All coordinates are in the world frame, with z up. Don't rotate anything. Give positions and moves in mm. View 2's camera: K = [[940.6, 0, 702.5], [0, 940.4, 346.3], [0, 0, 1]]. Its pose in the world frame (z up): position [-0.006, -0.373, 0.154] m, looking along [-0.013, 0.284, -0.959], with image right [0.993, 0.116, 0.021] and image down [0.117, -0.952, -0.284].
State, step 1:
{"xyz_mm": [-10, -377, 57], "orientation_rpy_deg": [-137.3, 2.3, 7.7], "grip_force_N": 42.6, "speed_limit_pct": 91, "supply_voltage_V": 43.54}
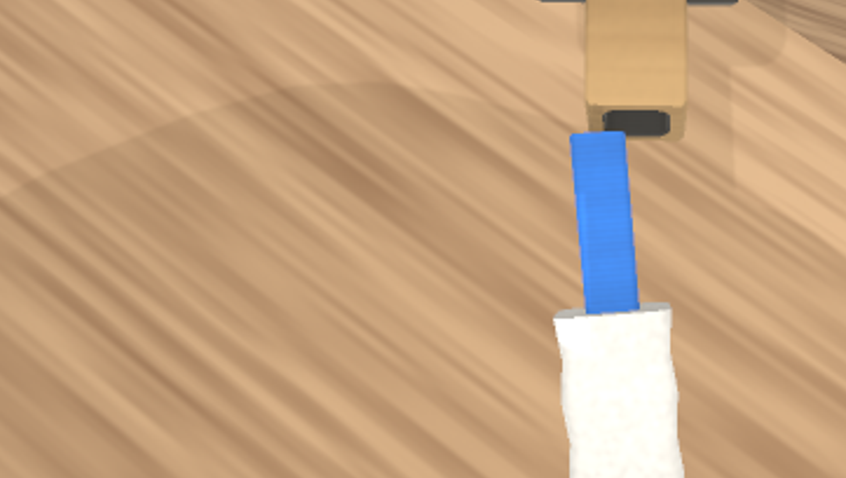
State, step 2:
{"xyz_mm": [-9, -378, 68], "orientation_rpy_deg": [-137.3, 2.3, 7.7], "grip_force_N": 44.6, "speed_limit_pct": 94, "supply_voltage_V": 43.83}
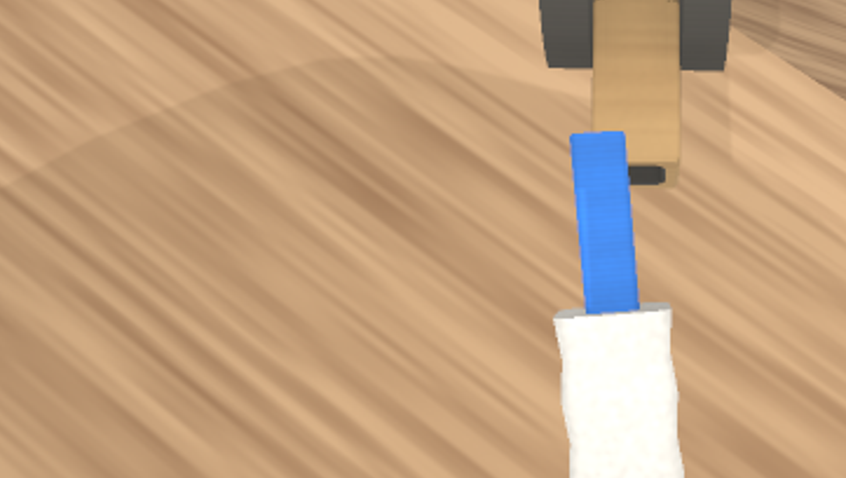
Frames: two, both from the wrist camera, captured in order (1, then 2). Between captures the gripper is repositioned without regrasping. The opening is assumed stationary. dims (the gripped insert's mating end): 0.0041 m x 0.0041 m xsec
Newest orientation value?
[-137.3, 2.3, 7.7]
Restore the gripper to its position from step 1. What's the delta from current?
[-1, 1, -11]
